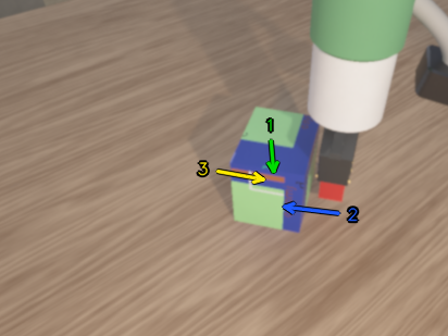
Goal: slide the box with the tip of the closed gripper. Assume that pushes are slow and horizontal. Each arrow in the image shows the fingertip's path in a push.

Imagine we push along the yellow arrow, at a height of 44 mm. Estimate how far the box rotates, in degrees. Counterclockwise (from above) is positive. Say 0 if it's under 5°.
15
